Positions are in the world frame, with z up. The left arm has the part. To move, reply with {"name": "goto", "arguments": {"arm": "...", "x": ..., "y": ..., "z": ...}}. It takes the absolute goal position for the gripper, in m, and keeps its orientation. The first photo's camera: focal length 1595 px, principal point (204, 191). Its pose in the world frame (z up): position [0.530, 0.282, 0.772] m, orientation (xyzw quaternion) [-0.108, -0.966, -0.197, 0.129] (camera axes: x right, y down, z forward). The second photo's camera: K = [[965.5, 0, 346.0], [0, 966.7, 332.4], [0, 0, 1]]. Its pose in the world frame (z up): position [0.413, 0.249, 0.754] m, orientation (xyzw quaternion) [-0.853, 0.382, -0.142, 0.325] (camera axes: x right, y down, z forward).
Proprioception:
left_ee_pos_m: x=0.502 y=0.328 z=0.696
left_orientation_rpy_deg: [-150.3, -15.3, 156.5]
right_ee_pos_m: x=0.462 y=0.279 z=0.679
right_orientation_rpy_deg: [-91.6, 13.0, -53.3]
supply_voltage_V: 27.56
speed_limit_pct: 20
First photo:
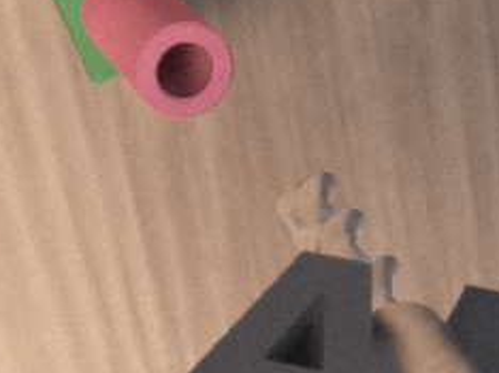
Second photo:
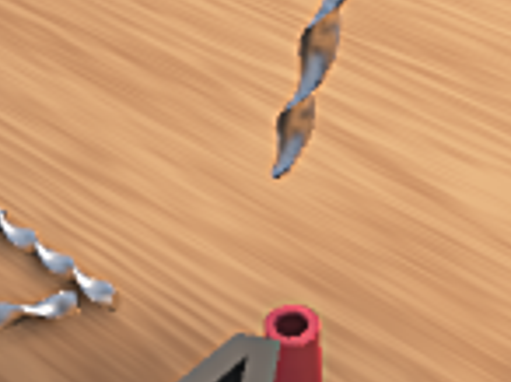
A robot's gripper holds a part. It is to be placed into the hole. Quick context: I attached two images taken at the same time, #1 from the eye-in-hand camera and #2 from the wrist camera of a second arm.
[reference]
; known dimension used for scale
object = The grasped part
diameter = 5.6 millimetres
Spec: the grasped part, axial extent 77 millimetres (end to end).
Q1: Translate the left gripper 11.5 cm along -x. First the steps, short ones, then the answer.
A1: Now at x=0.502 y=0.328 z=0.696
Move by x=-0.115 y=0.000 z=0.000
x: 0.502 - 0.115 = 0.387
y: 0.328 + 0.000 = 0.328
z: 0.696 + 0.000 = 0.696
Answer: {"name": "goto", "arguments": {"arm": "left", "x": 0.387, "y": 0.328, "z": 0.696}}
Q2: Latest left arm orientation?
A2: [-150.3, -15.3, 156.5]
